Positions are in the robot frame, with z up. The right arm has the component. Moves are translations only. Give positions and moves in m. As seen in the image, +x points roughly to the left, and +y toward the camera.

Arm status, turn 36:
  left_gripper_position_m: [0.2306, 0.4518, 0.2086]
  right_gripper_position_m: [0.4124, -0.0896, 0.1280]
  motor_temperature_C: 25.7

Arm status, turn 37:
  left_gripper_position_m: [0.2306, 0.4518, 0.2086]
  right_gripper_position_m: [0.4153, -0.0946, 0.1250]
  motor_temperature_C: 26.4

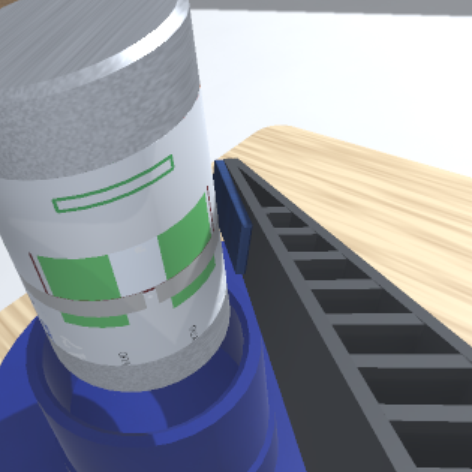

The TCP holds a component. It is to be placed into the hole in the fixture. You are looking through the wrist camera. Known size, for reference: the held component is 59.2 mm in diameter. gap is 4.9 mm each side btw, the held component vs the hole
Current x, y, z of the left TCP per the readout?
[0.2306, 0.4518, 0.2086]
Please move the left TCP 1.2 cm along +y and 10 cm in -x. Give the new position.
[0.1306, 0.4638, 0.2086]
